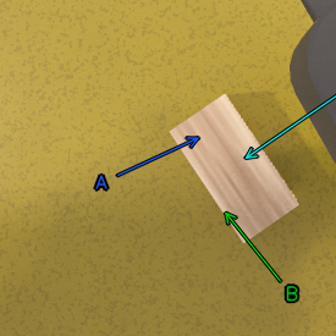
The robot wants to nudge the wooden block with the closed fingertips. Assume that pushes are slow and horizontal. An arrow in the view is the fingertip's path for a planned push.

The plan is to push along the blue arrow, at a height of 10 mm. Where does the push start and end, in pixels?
From [117, 175] to [197, 138]

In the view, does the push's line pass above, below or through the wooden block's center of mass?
Above it

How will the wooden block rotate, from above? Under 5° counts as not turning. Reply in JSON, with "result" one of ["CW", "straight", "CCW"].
{"result": "CW"}
